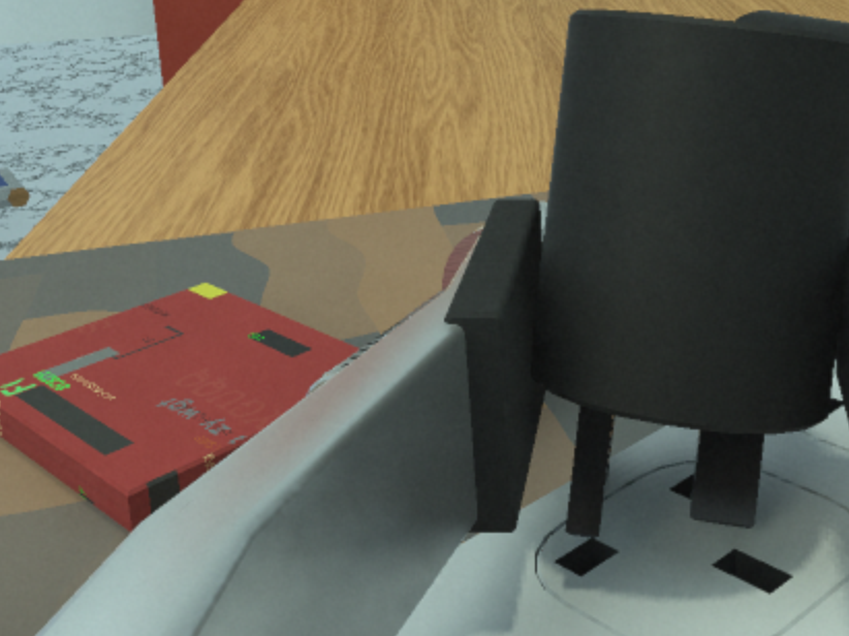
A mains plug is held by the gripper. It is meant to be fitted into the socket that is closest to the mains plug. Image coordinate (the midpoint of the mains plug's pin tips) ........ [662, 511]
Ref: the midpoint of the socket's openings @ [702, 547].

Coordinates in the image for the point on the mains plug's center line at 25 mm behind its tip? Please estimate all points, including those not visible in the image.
[684, 316]
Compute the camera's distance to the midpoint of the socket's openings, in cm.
17.5 cm
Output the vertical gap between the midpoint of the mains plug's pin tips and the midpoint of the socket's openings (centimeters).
0.2
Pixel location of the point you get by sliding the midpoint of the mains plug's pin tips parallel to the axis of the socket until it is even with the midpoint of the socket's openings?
[662, 526]
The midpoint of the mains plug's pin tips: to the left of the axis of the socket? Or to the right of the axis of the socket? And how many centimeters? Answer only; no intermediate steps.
0.5 cm left
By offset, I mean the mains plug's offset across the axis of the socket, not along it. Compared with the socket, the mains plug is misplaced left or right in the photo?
Left
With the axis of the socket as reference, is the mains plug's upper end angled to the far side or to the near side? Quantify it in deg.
13° to the far side
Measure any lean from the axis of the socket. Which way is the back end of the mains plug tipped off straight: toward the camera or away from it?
The back end is tipped away from the camera.
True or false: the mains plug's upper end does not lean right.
false
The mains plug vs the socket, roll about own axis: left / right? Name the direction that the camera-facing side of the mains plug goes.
Right
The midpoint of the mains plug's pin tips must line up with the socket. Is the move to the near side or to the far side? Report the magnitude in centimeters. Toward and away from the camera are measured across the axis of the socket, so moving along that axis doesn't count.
0.4 cm to the near side
